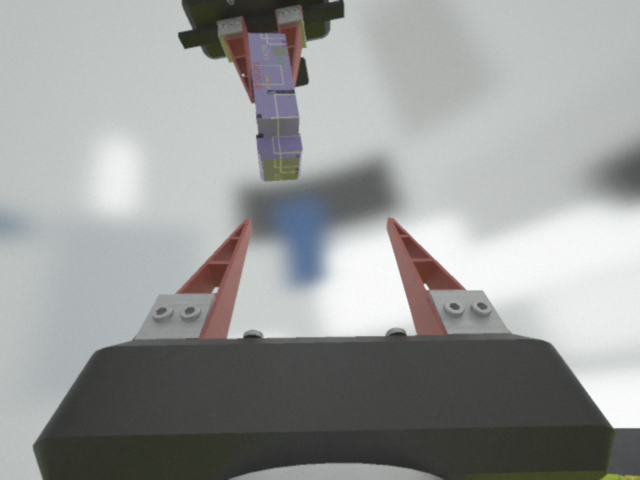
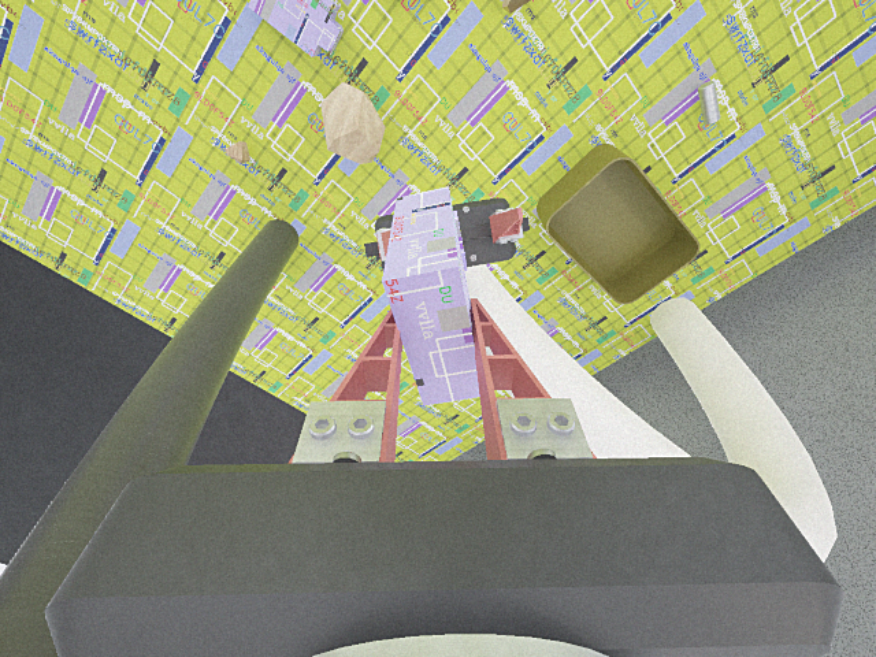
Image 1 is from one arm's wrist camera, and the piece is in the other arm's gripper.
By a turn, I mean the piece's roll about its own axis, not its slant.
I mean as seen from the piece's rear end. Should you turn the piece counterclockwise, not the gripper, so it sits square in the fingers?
No

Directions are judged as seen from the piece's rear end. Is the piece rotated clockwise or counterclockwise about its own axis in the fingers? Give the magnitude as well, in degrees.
12° counterclockwise

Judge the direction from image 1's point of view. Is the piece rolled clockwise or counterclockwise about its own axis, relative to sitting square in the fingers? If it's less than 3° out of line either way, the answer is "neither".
Clockwise

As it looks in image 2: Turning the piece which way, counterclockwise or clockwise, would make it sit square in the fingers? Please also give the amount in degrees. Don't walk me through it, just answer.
12° clockwise
